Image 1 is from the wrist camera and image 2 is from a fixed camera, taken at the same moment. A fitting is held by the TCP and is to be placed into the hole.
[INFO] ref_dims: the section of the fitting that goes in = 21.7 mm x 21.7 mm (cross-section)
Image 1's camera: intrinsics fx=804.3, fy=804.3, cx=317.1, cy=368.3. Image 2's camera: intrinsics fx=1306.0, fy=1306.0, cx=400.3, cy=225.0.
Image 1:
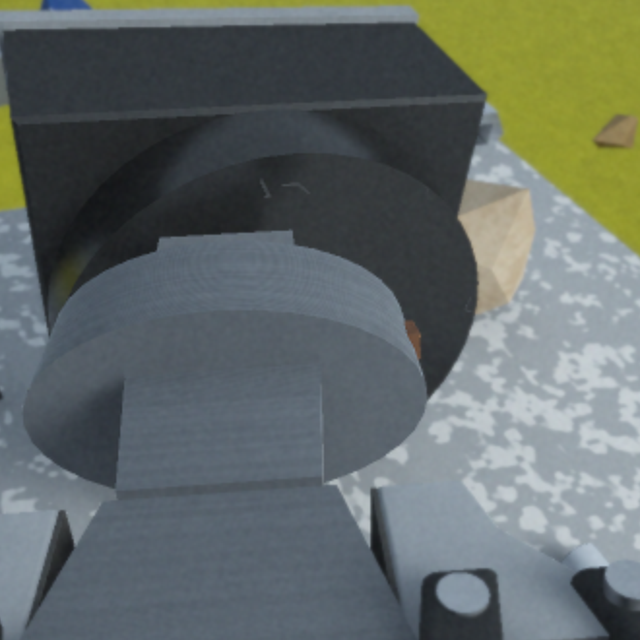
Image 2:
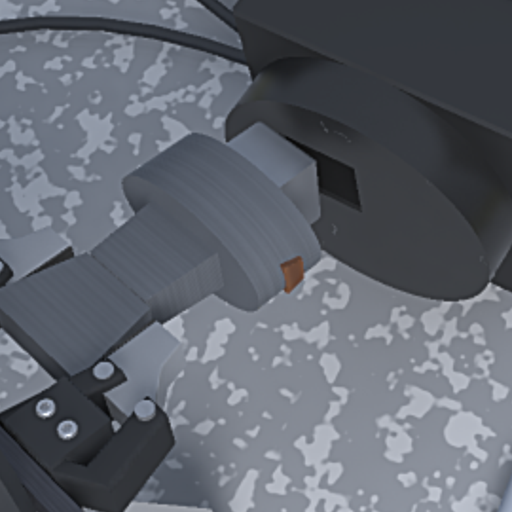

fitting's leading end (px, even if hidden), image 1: [232, 289]
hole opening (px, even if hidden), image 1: [234, 314]
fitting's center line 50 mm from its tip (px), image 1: [225, 480]
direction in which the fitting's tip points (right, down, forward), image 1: [-0.07, -0.54, 0.84]
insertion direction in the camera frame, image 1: [-0.30, -0.67, 0.68]
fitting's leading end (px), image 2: [291, 168]
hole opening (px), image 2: [321, 173]
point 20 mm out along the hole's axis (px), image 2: [282, 229]
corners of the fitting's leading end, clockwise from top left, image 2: [262, 122], [315, 160], [320, 213], [269, 175]
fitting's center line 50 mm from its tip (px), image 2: [144, 274]
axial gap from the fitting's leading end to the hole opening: 8.0 mm
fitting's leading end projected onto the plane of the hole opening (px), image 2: [307, 146]
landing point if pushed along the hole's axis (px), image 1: [222, 263]
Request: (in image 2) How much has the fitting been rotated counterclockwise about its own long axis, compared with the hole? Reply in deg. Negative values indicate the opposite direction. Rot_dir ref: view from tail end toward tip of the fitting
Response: 5.1
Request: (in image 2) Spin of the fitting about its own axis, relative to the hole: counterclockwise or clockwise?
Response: counterclockwise
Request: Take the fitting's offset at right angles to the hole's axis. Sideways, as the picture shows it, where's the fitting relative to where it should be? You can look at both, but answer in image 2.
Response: Too far left
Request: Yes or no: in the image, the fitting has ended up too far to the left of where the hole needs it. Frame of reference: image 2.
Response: Yes
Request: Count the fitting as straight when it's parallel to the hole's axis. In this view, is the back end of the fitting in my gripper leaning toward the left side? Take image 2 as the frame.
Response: Yes
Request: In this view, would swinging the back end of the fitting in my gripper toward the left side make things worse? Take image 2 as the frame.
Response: Yes
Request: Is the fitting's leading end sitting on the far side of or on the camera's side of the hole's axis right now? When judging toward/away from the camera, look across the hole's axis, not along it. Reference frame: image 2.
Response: camera's side
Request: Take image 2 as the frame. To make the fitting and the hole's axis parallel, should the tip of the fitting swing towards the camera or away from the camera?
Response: towards
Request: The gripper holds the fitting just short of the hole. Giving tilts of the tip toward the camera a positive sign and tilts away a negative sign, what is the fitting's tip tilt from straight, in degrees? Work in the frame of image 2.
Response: -4.0°
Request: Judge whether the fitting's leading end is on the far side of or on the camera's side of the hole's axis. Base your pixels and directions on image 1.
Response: camera's side
